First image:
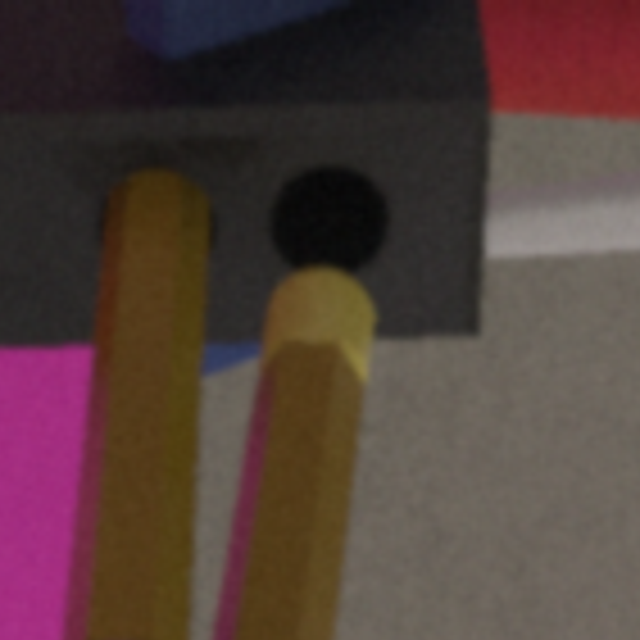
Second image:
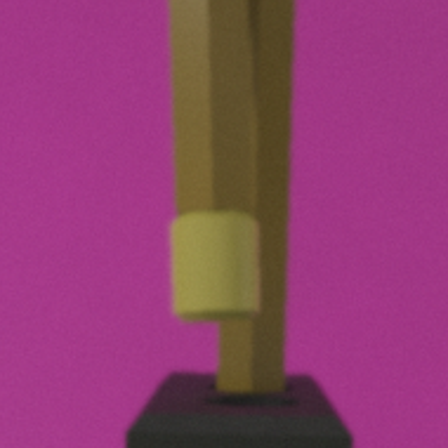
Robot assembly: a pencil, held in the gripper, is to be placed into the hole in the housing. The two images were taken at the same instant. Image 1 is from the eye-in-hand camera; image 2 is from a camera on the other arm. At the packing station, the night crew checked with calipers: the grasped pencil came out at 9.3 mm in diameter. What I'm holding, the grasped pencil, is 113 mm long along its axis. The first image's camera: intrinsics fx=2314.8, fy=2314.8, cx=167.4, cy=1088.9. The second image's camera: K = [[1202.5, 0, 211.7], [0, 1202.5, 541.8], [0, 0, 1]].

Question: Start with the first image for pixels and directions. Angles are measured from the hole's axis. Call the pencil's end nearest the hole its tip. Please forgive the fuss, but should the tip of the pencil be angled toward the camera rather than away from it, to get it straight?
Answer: No
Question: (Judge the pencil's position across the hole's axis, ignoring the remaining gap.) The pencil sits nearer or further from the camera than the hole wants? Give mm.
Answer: Further, 3.9 mm.
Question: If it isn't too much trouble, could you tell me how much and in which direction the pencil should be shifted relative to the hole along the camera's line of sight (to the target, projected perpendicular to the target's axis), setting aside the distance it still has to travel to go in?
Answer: 3.9 mm toward the camera
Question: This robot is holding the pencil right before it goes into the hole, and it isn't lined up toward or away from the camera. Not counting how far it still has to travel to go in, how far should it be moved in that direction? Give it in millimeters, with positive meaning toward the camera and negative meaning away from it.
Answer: +3.9 mm
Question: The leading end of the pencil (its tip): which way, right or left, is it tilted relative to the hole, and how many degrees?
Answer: Right, 5°
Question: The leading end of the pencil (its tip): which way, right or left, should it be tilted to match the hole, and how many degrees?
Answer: Left, 5°
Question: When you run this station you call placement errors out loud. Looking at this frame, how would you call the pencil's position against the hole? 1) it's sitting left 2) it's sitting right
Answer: 1
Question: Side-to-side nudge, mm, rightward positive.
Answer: 0.9 mm
